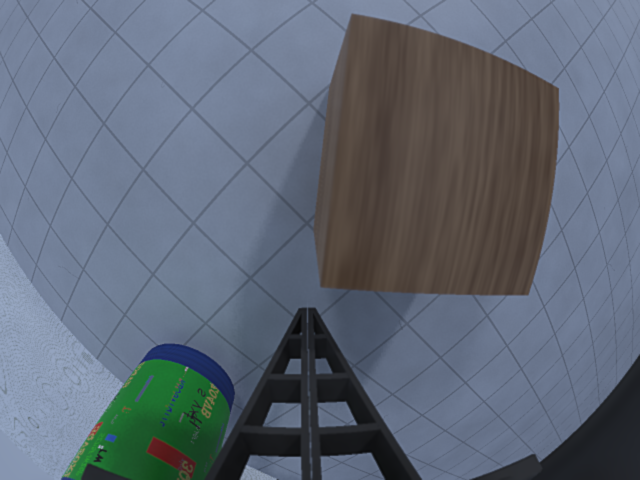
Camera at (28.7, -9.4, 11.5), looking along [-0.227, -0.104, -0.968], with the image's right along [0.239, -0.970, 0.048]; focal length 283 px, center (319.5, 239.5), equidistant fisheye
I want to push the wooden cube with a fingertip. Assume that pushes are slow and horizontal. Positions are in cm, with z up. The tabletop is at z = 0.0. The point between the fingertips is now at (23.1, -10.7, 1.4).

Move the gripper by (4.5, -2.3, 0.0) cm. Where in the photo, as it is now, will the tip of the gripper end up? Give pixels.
(394, 222)

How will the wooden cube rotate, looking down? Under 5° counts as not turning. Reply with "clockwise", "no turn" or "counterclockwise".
counterclockwise
